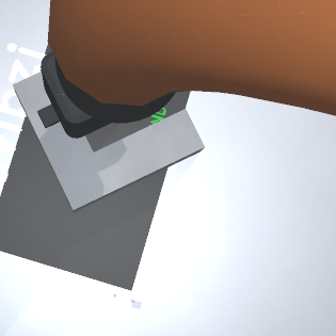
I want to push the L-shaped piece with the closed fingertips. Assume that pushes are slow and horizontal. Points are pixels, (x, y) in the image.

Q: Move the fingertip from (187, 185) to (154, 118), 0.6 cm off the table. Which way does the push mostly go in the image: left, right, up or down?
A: up

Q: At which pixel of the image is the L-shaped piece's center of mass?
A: (98, 145)

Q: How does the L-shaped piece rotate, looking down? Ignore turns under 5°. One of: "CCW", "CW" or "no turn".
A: CCW
